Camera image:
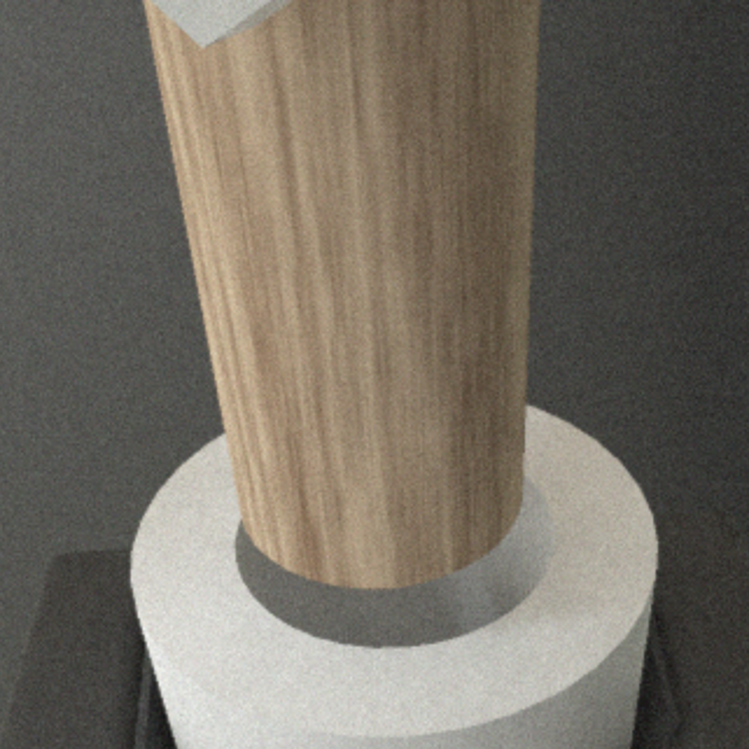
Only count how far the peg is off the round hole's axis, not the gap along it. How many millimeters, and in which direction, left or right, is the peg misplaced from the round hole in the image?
0.7 mm, left
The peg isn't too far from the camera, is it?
No, it isn't.
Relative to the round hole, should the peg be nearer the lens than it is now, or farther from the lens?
Farther
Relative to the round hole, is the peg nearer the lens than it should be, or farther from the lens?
Nearer
